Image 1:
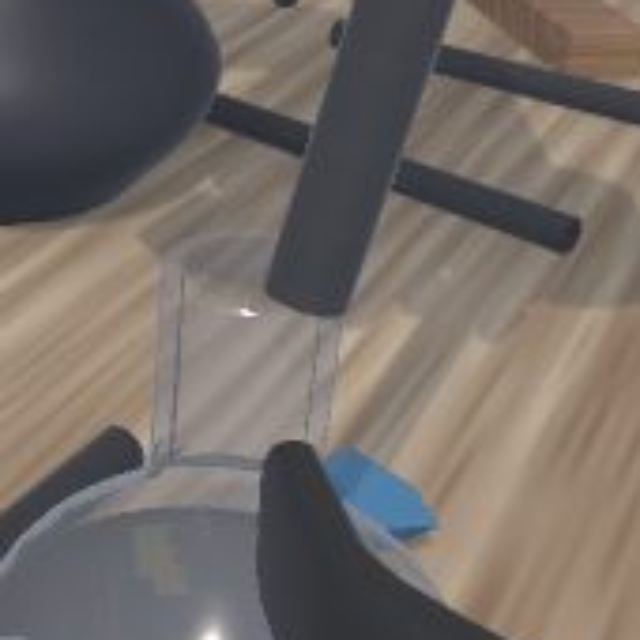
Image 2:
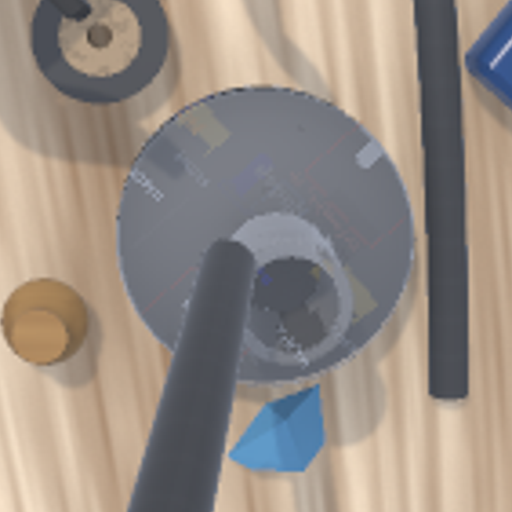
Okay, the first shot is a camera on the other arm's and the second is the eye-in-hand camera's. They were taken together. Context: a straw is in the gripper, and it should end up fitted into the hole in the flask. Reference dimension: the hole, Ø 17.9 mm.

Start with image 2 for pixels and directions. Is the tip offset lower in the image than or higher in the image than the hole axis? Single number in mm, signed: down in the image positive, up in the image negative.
-7.4
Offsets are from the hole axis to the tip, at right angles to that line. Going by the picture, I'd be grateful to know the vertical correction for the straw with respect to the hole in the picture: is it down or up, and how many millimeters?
Down, 7.4 mm
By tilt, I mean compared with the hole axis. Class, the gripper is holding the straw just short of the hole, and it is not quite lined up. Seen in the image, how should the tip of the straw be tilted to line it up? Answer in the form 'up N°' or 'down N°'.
down 9°
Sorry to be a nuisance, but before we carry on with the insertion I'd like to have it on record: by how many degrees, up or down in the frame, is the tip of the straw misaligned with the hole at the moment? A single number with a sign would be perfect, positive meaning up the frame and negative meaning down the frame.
+9°
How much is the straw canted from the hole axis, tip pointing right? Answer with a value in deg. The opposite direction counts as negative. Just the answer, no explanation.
7
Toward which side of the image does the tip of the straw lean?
Right
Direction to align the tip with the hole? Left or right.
Right
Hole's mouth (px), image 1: (254, 268)
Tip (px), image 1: (305, 295)
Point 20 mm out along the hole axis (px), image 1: (269, 118)
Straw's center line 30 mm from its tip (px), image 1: (387, 48)
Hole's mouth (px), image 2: (291, 305)
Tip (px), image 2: (228, 266)
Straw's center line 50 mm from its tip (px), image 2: (198, 393)
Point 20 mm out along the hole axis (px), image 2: (302, 334)
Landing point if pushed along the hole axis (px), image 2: (227, 262)
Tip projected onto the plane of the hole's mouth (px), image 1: (302, 322)
